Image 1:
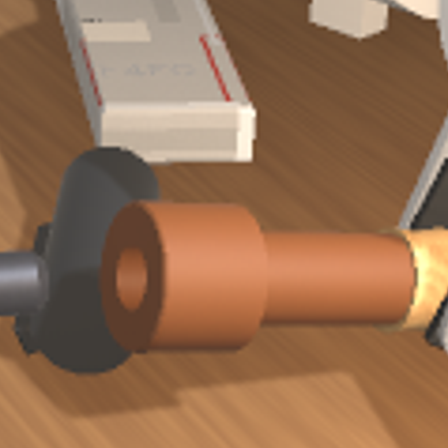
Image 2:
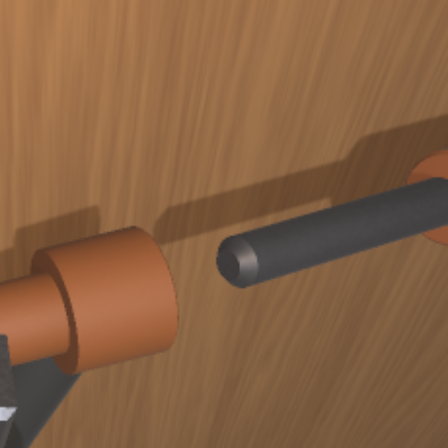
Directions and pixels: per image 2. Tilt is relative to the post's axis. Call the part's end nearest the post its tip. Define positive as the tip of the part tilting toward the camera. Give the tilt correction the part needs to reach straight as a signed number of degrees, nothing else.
-13
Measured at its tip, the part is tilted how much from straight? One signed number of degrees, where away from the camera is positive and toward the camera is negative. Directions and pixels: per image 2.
-13°
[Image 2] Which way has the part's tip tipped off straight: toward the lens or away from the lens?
Toward the lens, by 13°.
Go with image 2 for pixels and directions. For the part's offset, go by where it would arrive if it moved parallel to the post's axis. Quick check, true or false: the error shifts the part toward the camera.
False
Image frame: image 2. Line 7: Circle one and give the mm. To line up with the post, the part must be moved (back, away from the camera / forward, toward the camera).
Forward, toward the camera, 3.1 mm
